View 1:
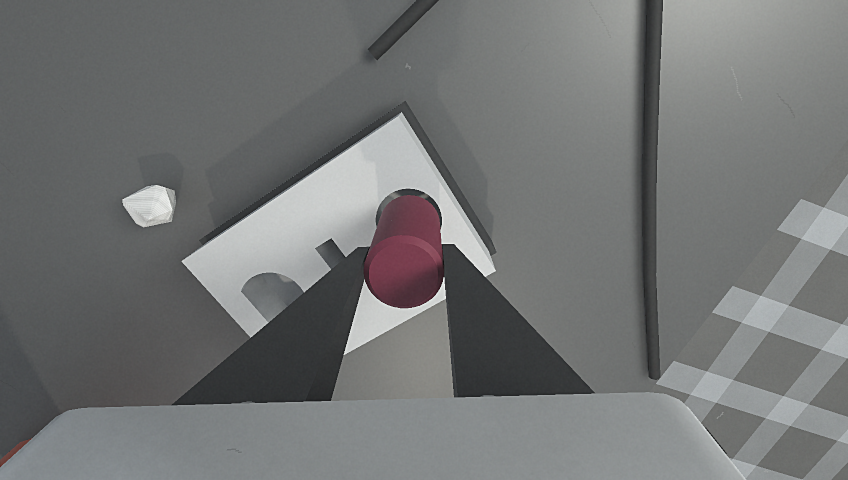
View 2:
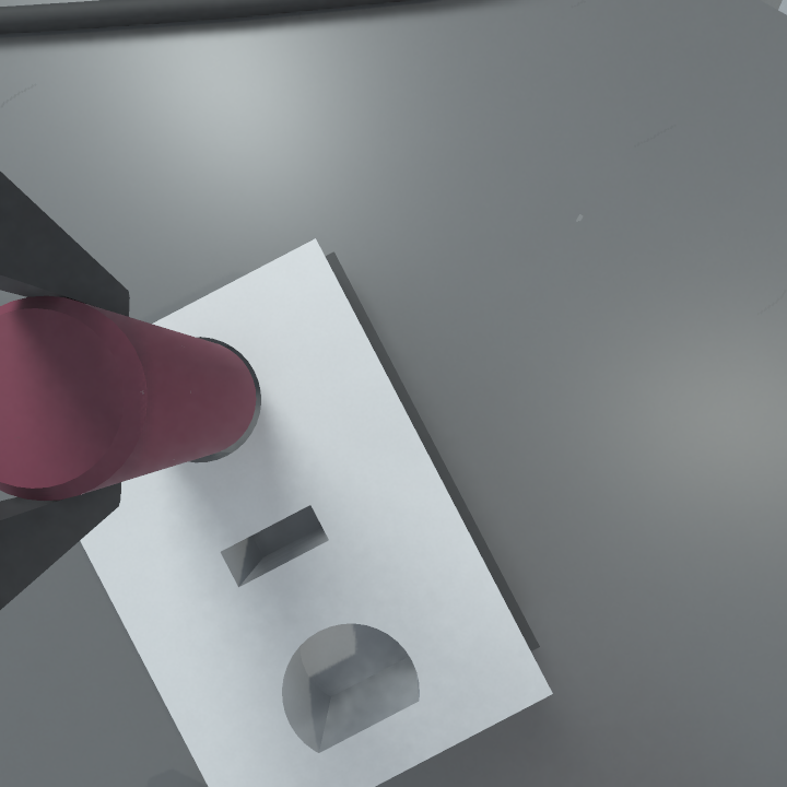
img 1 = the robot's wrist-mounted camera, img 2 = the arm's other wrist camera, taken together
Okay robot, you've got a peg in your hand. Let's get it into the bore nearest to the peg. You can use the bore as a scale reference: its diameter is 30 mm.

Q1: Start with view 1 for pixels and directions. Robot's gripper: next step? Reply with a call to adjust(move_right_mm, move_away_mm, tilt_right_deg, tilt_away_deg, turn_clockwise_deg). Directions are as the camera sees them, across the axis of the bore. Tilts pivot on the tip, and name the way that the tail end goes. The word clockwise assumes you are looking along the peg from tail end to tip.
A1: adjust(-0.6, -0.8, 0, 0, 0)
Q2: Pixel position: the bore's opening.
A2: (408,221)
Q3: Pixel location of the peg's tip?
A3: (409,223)
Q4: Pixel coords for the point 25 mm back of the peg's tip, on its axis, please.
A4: (407,242)
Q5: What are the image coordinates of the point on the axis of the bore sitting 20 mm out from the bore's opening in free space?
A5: (406,236)
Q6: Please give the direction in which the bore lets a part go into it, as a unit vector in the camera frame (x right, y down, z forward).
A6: [0.01, -0.35, 0.94]
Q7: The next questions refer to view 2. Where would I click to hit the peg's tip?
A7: (201,398)
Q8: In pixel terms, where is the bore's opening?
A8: (198,399)
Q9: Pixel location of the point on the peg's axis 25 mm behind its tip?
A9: (150,398)
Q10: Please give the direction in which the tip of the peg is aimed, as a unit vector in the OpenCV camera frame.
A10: [0.00, 0.00, 1.00]
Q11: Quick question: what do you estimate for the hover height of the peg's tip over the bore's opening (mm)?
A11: 0.2
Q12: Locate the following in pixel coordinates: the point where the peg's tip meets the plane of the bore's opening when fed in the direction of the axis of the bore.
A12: (202,398)
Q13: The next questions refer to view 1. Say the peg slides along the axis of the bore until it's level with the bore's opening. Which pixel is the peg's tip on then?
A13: (409,222)
